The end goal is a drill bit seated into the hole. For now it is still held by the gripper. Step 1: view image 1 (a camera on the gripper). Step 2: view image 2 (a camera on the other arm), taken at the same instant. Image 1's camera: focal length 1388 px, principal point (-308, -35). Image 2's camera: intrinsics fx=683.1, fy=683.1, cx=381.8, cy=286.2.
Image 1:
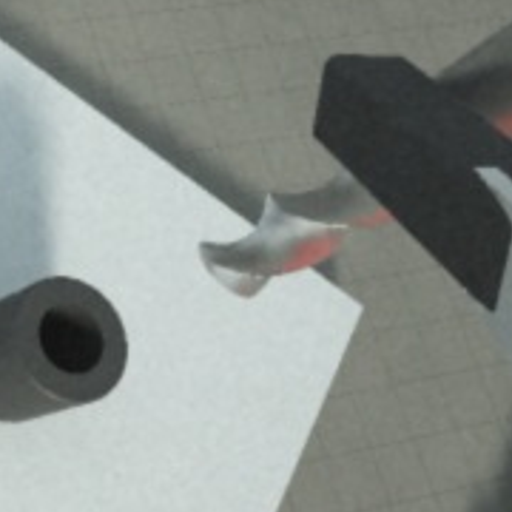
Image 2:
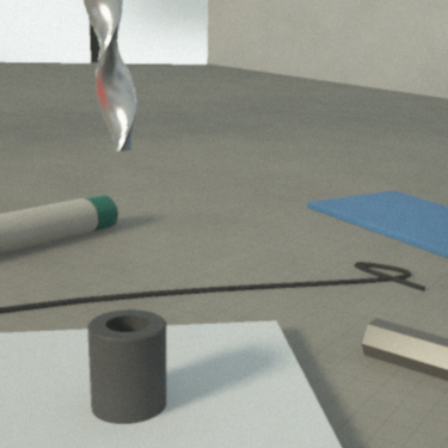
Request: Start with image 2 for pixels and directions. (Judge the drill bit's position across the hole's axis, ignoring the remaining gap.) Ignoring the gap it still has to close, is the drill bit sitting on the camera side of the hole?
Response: No

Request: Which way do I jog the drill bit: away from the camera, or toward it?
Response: toward

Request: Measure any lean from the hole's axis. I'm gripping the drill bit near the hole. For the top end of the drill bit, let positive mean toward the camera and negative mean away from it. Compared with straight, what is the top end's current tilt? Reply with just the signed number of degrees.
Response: -10

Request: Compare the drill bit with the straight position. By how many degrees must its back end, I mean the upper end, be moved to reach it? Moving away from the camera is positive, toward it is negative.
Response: -10°

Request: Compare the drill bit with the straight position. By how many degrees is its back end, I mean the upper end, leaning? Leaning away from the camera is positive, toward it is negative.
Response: +10°

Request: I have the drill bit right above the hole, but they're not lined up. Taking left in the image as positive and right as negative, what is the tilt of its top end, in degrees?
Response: 6°
